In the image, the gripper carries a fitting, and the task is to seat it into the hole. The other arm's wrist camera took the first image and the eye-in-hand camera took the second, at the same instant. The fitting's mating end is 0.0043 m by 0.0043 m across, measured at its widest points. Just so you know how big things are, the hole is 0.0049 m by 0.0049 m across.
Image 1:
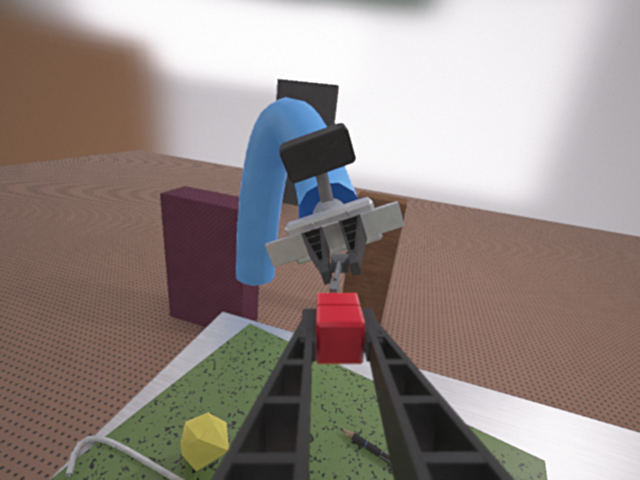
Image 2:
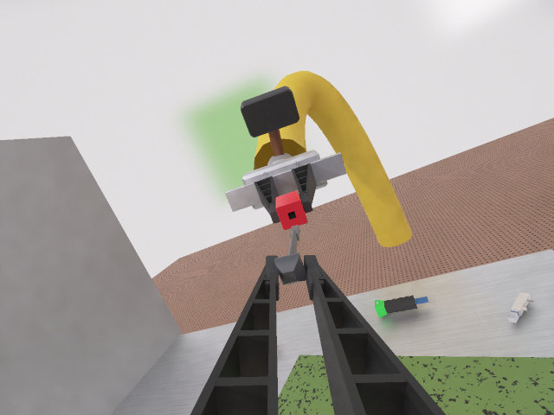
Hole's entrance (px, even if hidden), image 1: (336, 311)
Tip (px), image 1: (333, 292)
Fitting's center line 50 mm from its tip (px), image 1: (340, 261)
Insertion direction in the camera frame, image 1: [0.00, 0.26, -0.97]
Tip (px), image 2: (295, 228)
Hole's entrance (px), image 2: (292, 215)
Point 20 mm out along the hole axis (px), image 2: (294, 225)
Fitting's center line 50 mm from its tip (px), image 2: (290, 274)
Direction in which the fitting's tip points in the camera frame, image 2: [0.11, -0.33, 0.94]
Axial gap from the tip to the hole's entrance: 22 mm
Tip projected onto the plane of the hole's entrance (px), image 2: (293, 216)
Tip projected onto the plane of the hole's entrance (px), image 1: (335, 313)
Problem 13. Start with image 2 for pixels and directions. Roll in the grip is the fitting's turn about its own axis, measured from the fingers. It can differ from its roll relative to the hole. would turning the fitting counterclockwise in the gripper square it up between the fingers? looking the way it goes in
no
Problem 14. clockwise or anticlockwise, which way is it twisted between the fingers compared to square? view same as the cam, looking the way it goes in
anticlockwise
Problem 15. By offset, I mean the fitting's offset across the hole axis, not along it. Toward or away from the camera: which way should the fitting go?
Toward the camera
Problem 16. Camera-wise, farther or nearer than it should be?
Farther
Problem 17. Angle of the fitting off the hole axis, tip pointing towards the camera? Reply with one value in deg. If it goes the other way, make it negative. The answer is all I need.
1
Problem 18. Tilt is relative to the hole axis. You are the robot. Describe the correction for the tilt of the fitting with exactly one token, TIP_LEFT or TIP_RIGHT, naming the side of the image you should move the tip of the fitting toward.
TIP_LEFT
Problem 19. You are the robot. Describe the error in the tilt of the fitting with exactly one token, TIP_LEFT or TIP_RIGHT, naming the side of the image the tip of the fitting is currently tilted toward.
TIP_RIGHT
